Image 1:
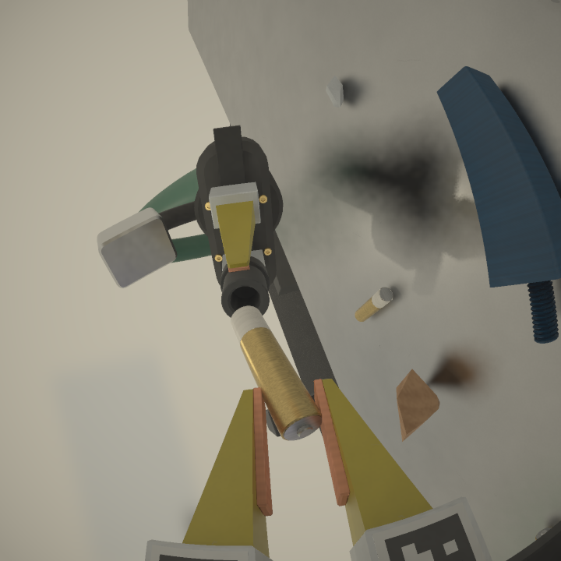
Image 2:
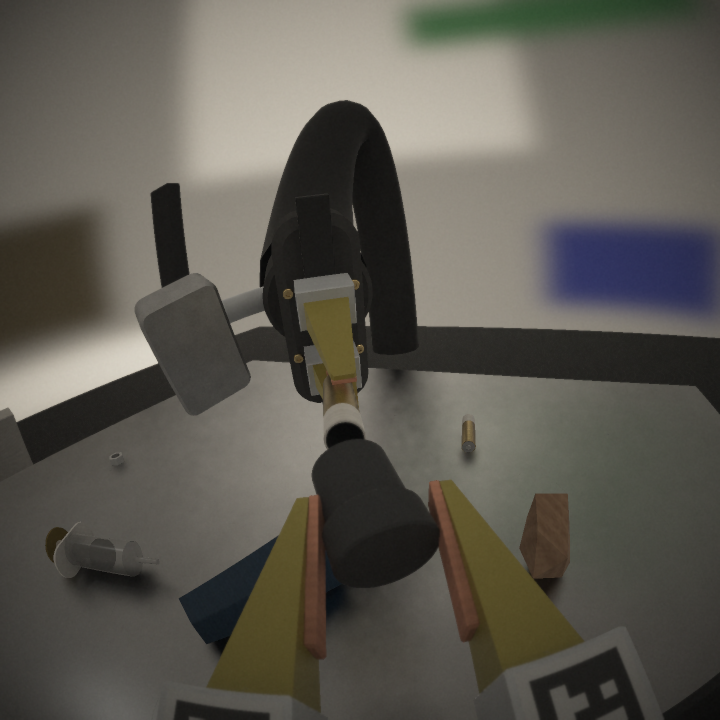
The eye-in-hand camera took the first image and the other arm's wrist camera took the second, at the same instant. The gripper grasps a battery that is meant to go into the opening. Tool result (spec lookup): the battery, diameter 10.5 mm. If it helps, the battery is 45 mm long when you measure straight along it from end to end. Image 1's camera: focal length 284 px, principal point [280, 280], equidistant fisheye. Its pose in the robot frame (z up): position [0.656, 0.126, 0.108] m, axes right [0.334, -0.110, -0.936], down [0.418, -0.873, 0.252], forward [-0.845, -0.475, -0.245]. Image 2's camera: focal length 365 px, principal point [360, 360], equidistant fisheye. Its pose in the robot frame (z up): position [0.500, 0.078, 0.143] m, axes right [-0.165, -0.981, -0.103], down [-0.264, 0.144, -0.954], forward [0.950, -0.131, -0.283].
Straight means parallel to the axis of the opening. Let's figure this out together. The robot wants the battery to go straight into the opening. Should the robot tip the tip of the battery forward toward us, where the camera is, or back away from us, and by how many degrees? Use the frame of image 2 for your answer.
Back away from us, 15.8 degrees.

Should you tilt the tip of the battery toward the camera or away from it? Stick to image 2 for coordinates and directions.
away

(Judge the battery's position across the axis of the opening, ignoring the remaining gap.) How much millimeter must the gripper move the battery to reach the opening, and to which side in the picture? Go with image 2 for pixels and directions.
2 mm to the left

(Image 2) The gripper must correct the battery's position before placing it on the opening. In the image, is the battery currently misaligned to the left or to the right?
To the right

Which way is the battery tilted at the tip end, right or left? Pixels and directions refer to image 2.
Left

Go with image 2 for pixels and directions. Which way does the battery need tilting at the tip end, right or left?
Right

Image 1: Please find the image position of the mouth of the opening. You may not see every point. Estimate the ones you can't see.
[245, 301]

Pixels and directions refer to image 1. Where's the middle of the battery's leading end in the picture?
[245, 318]

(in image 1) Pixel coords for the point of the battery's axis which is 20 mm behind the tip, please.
[266, 359]

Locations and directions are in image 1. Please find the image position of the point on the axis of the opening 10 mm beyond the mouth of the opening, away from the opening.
[245, 314]

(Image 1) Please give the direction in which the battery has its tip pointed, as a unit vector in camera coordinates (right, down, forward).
[-0.38, -0.46, 0.80]

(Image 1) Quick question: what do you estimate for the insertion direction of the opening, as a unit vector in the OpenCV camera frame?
[-0.13, -0.35, 0.93]

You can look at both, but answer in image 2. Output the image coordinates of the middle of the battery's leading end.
[345, 439]

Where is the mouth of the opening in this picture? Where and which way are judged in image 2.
[349, 468]

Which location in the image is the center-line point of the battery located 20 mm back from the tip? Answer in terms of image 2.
[340, 410]

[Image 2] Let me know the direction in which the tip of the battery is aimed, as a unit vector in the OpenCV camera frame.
[0.10, 0.23, -0.97]

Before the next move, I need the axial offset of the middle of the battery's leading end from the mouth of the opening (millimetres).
10

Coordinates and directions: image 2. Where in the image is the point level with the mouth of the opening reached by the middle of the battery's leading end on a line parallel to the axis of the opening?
[356, 465]

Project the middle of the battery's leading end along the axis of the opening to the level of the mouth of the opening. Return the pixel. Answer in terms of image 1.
[245, 306]

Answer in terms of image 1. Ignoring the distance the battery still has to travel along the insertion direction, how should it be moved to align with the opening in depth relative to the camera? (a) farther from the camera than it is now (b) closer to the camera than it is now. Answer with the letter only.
b

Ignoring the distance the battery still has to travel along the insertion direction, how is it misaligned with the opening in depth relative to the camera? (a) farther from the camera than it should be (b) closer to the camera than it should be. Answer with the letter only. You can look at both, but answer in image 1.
a

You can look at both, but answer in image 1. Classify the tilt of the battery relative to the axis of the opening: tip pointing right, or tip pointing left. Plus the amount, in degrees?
15.2° left
